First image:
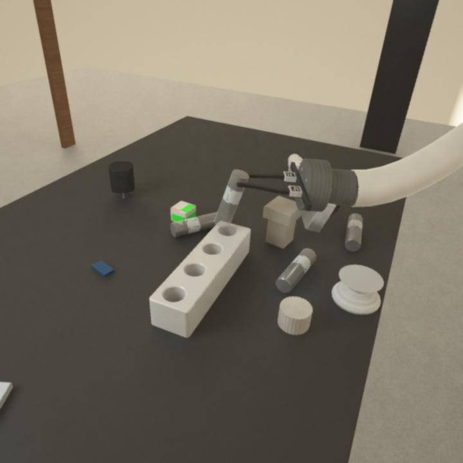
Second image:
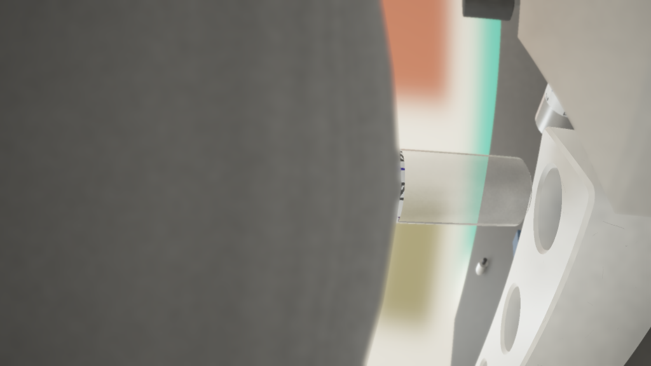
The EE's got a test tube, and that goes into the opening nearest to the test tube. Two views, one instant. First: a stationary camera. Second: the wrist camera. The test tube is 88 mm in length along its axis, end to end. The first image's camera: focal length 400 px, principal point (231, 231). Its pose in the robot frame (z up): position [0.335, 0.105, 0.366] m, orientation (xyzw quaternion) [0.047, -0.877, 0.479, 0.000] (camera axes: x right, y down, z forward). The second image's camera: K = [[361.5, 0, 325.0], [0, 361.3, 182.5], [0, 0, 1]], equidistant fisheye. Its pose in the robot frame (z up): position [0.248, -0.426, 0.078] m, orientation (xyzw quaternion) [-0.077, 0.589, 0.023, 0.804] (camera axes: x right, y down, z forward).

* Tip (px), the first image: (221, 223)
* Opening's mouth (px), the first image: (227, 230)
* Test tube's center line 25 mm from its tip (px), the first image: (226, 210)
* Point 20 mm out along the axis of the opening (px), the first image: (228, 219)
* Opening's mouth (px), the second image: (546, 208)
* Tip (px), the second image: (516, 191)
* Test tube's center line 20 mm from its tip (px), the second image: (466, 189)
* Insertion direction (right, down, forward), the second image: [0.95, 0.10, -0.29]
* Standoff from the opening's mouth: 9.1 mm
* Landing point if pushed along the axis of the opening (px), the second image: (540, 194)
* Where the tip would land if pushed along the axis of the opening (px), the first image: (221, 228)

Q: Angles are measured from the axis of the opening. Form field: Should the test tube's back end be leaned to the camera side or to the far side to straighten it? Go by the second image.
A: The back end should be leaned 16° to the far side.

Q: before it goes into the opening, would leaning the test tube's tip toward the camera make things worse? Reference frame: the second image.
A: no

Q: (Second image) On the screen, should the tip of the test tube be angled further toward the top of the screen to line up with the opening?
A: No

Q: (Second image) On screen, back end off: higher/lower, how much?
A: Lower, 3°

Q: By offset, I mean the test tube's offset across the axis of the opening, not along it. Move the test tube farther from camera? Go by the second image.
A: No

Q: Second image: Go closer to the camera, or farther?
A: Closer.

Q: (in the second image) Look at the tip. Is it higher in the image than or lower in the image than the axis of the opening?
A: Higher
